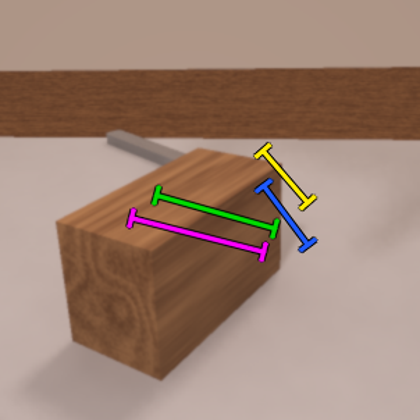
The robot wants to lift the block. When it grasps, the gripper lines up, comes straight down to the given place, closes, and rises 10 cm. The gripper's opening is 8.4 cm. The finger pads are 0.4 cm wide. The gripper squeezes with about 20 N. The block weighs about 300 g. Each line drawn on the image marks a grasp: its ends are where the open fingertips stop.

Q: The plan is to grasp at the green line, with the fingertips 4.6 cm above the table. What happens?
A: It's held firmly, and lifts cleanly.
